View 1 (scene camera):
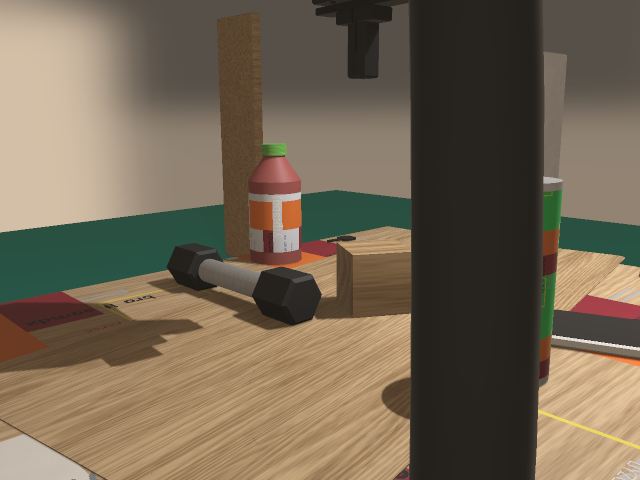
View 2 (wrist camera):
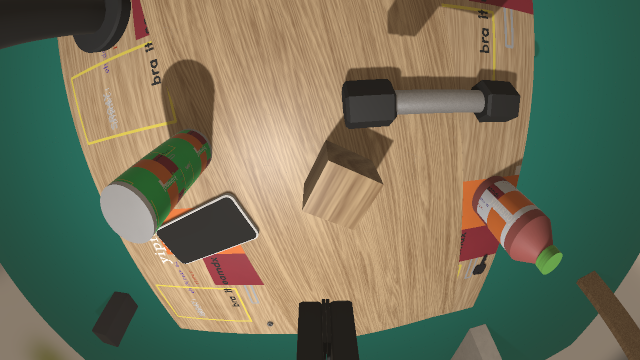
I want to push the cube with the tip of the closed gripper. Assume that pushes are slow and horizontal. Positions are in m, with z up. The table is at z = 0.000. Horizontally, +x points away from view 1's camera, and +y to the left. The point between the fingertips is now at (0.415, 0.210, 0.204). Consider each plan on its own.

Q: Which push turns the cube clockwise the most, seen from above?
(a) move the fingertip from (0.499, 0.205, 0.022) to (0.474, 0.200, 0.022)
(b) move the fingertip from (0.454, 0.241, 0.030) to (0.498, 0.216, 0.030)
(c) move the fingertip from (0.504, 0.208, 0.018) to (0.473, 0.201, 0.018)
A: (b)

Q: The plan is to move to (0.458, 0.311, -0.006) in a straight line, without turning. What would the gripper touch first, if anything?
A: The dumbbell

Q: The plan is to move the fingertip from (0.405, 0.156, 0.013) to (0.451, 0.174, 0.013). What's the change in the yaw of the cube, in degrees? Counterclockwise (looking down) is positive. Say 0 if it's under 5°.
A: 41
